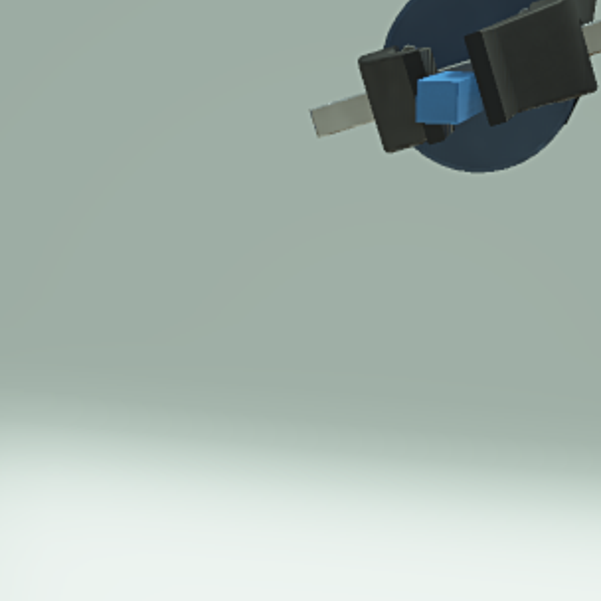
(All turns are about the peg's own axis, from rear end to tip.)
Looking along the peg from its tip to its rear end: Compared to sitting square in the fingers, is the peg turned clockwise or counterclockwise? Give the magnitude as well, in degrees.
19° clockwise

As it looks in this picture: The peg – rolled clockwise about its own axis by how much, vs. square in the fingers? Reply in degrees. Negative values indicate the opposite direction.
19
